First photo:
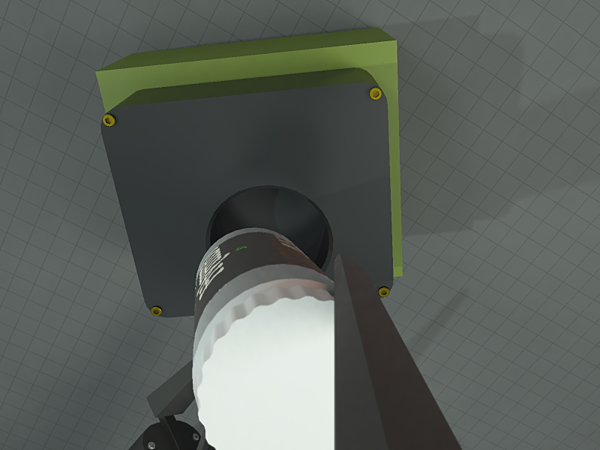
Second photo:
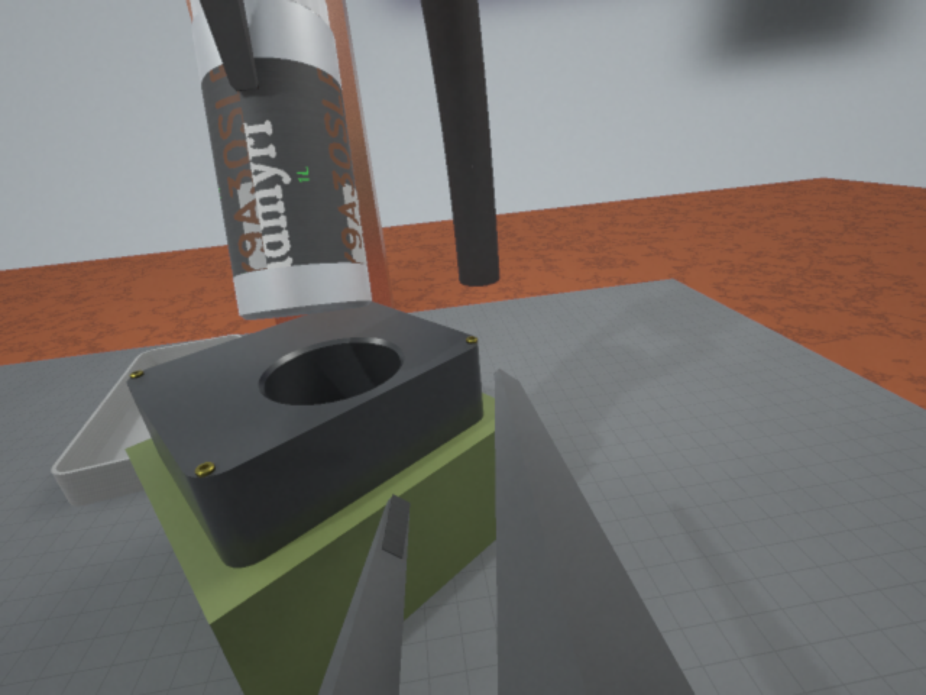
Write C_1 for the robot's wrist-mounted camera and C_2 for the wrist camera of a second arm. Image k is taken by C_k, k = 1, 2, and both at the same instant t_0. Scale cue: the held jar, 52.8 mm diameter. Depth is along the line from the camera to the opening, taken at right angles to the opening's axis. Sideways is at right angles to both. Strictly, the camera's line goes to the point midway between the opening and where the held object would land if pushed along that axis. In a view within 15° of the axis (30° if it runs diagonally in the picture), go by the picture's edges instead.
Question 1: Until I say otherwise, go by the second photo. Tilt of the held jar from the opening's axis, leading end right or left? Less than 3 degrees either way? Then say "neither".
Left
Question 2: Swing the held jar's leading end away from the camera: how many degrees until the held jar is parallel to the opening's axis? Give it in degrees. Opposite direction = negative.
+20
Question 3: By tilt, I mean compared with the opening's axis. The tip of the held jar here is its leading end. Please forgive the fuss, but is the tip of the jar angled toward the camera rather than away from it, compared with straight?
Yes
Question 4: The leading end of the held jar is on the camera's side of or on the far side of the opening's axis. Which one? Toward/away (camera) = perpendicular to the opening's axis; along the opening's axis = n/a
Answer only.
Camera's side
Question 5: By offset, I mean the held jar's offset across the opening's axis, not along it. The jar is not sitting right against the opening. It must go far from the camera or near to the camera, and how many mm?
Far from the camera, by 6 mm.
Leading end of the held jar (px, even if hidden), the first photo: [252, 282]
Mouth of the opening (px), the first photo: [269, 245]
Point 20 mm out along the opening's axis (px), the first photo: [267, 263]
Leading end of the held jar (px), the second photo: [309, 312]
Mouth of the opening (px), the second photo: [333, 366]
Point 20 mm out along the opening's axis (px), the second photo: [324, 327]
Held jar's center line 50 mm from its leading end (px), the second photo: [290, 191]
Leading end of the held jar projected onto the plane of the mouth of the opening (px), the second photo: [324, 375]
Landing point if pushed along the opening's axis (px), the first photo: [257, 253]
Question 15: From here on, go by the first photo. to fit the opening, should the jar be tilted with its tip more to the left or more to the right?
right
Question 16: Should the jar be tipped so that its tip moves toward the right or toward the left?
Its tip should move toward the right.
